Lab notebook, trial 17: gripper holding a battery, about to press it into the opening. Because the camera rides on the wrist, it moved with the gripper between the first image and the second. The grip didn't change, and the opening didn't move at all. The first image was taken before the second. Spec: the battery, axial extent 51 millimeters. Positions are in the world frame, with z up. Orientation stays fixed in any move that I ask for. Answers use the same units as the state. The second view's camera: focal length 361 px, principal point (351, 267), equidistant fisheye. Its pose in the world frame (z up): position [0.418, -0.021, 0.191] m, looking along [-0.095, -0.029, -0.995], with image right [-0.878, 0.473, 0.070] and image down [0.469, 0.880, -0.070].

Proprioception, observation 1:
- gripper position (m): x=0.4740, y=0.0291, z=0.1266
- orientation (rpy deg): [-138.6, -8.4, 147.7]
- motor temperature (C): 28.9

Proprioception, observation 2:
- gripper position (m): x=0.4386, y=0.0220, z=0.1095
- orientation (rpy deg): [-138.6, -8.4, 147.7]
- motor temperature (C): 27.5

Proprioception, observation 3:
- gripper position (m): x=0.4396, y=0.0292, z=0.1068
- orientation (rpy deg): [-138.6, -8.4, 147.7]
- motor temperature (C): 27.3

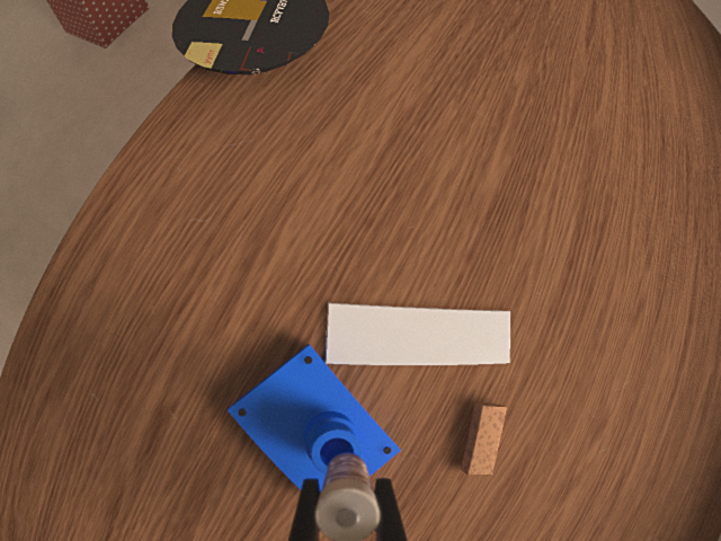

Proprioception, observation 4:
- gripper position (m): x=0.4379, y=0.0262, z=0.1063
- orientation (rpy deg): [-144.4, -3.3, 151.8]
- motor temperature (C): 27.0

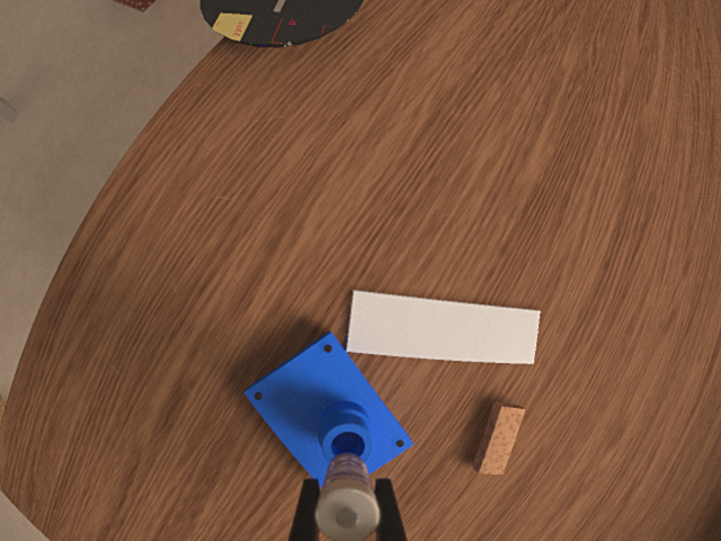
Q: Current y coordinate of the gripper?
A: 0.0262

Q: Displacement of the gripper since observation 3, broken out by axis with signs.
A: x=-0.0017, y=-0.0030, z=-0.0005
